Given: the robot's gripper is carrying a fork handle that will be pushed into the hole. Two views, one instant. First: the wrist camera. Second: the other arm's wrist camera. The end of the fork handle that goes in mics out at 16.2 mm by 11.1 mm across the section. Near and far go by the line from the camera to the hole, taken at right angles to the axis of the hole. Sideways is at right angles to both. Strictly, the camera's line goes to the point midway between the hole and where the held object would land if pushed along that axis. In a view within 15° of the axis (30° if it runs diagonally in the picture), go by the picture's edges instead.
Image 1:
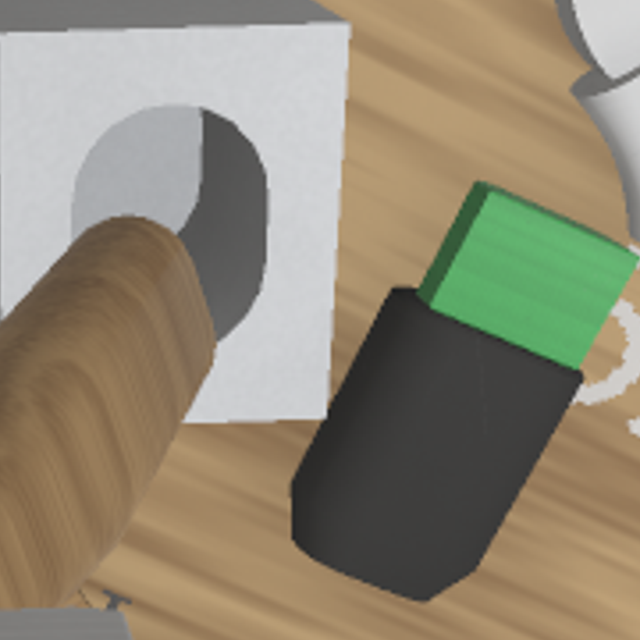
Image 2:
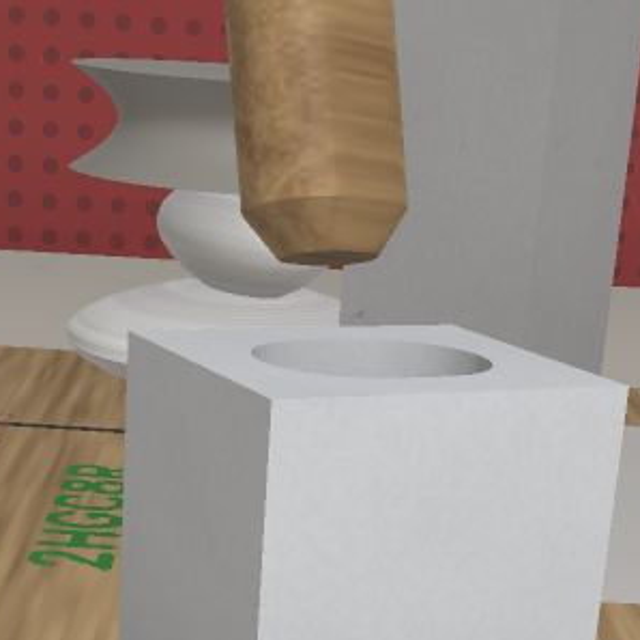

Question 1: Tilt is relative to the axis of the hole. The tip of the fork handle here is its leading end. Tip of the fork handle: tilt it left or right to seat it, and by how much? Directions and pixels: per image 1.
Left by 16°
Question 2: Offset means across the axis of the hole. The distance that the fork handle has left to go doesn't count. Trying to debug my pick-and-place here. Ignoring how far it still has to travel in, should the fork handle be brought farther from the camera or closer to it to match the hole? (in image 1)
Closer
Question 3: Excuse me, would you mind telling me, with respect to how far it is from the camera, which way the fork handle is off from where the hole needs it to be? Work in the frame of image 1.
Too far from the camera
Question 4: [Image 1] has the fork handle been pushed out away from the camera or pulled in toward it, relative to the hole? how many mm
pushed out away from the camera, 1.5 mm
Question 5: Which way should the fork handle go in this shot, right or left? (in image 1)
It should go right.
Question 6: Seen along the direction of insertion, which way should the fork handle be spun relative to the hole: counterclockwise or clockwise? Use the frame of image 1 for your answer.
It should be spun clockwise.
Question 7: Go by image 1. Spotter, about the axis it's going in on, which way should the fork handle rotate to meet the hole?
Clockwise
